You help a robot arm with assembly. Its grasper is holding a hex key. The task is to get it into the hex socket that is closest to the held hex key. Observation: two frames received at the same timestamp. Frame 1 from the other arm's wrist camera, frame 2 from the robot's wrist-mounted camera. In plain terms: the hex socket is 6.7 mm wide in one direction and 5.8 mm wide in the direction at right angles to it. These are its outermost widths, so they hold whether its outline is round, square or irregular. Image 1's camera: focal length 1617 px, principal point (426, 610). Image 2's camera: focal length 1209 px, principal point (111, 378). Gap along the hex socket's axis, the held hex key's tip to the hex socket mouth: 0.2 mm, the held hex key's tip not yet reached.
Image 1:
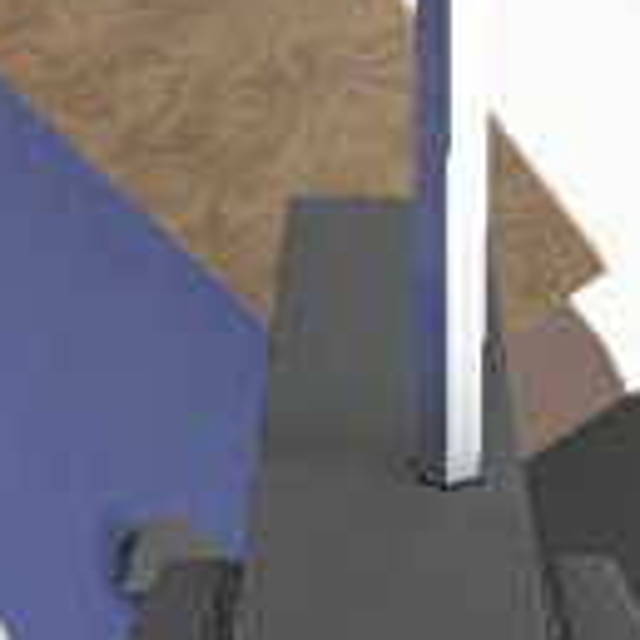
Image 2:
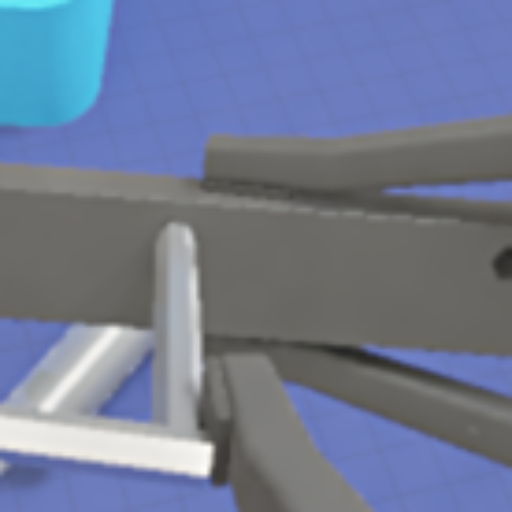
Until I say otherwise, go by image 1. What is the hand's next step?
Roll the hex key 3 degrees anticlockwise, as seen from its rear end. Then guide it straight in.
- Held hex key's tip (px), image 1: (448, 469)
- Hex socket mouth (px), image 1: (448, 471)
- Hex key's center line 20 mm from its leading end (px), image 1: (450, 254)
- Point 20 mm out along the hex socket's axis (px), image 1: (452, 258)
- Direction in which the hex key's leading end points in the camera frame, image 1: [0.00, 0.81, 0.58]
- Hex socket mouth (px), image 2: (175, 238)
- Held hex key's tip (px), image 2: (175, 238)
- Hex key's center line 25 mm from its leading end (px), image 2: (176, 290)
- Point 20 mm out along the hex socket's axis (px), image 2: (177, 278)
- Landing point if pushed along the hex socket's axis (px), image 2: (175, 238)
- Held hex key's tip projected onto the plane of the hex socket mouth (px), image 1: (448, 471)
